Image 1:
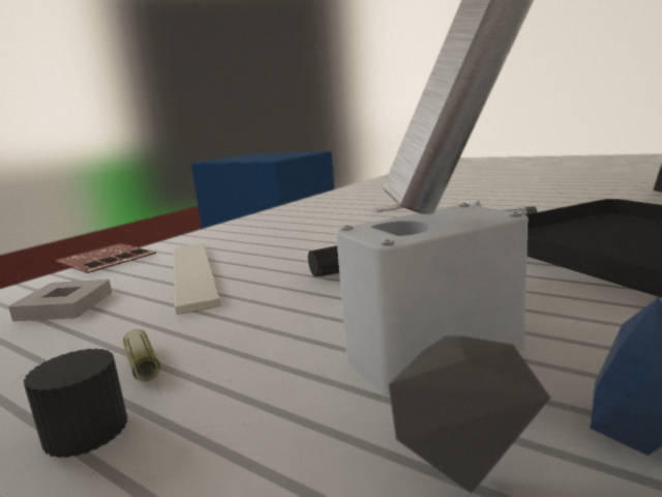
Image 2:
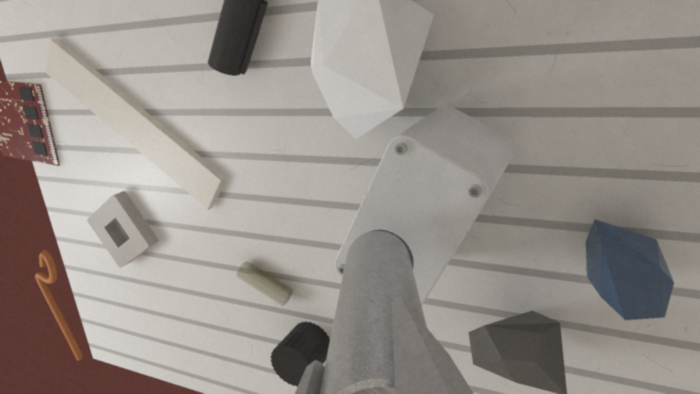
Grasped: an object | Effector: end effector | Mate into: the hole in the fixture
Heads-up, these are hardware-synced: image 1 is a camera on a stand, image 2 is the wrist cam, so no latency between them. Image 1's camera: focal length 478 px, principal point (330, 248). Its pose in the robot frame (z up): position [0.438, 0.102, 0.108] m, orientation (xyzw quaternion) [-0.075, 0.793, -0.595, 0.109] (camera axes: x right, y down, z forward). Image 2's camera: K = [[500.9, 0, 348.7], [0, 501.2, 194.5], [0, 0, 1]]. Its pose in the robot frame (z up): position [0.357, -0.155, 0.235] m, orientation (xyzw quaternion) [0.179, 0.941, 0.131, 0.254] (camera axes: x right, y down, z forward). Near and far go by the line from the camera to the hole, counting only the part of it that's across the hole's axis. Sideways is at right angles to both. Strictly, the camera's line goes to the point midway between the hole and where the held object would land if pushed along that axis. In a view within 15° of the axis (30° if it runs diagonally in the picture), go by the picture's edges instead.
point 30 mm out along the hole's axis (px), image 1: (395, 155)
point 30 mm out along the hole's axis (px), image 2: (354, 293)
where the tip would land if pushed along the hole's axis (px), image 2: (387, 250)
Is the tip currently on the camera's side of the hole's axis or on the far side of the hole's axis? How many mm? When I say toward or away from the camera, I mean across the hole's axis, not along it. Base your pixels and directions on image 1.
far side, 2.7 mm
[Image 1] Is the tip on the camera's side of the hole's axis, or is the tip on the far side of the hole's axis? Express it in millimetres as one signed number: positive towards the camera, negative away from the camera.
-2.7
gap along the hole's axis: 10.3 mm
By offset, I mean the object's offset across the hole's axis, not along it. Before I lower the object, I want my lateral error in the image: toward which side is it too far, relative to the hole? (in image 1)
The right.
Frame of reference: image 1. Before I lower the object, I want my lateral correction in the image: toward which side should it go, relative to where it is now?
The left.
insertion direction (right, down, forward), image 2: [0.43, -0.34, 0.84]
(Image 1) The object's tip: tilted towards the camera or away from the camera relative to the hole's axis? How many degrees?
away, 2°
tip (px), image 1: (405, 202)
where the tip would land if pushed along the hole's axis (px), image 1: (406, 226)
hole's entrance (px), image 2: (384, 258)
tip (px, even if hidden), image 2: (377, 261)
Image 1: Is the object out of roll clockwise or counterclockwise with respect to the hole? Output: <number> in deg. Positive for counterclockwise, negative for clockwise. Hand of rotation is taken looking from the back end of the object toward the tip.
-11
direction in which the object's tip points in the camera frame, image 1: [-0.35, 0.88, 0.33]
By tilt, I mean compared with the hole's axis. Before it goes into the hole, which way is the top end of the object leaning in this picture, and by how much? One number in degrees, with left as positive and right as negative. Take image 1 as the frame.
-26°
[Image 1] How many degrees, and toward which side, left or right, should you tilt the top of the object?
26 degrees, left
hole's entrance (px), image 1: (398, 228)
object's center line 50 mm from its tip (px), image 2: (378, 309)
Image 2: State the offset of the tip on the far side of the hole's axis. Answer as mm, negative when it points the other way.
-4.0
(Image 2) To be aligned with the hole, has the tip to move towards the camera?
no
